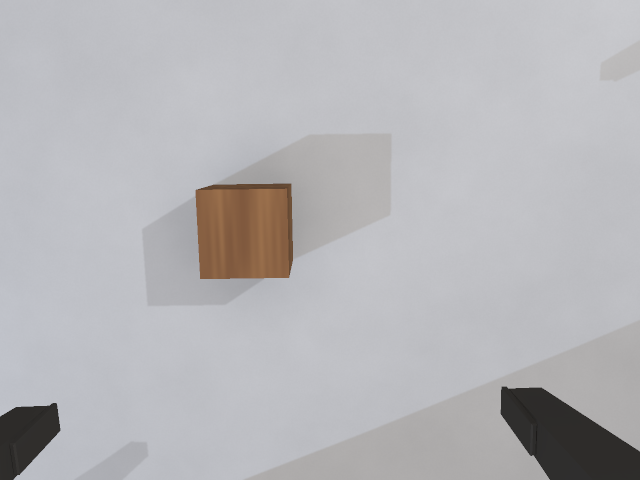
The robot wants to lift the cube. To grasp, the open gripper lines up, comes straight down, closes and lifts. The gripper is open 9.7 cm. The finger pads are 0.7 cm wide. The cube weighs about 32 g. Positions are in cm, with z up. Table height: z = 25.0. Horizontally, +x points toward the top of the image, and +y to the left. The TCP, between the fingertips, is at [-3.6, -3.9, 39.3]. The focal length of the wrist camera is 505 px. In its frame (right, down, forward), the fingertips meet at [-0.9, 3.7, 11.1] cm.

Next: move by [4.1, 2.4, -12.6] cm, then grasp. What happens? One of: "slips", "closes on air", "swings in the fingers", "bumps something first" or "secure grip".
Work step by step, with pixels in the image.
Open fingertips: [137, 190] and [351, 182]
Their height above the table: 1.7 cm
Way in: clear.
The fingers overlap it by 2.1 cm from their tips.
Width at the pads: 3.7 cm
Once gripped, the pads press on it head-on.
Weight: about 32 g
Center of mass: [248, 228], 1.8 cm horizontally from the middle of where it's gripped
The pads can hold that.
Answer: secure grip
